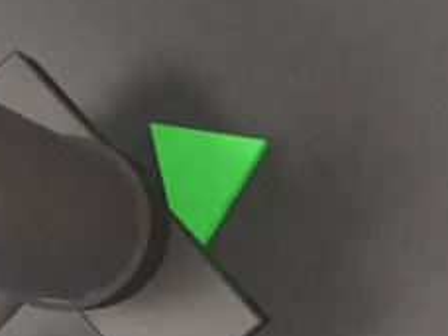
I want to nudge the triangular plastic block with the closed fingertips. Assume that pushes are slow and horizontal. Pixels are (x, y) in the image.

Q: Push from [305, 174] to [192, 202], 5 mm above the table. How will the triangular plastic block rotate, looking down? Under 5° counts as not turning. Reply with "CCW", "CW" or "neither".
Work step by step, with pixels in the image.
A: In the image, it goes mostly left.
The center of mass is at [202, 178].
The push's line passes below the center of mass.
Pushing left, below the center of mass, turns it clockwise.
Answer: CW
